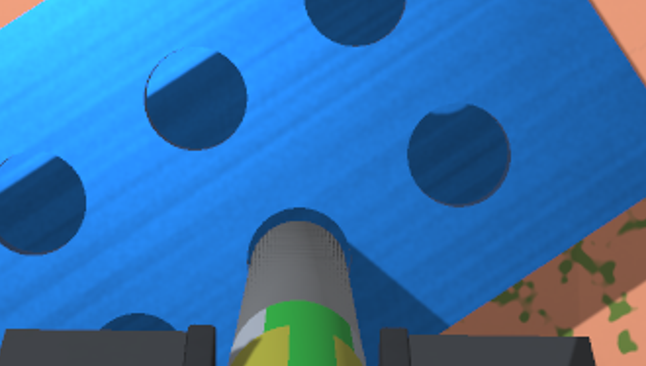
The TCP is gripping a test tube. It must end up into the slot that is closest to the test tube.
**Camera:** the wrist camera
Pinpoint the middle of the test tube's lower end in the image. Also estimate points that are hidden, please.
[298, 267]
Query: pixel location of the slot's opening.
[299, 260]
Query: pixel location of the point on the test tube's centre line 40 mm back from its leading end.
[297, 358]
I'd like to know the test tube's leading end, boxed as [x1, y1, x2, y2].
[255, 224, 341, 311]
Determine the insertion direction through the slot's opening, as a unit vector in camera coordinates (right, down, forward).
[-0.01, 0.06, 1.00]
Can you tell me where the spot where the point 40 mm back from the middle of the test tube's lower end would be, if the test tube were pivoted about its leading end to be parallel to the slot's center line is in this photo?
[296, 358]
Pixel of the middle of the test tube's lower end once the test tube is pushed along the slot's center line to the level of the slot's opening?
[298, 261]
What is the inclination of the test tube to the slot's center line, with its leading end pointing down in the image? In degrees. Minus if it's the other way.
0
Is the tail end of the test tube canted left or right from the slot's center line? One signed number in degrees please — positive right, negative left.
0
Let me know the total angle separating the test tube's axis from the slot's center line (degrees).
0°
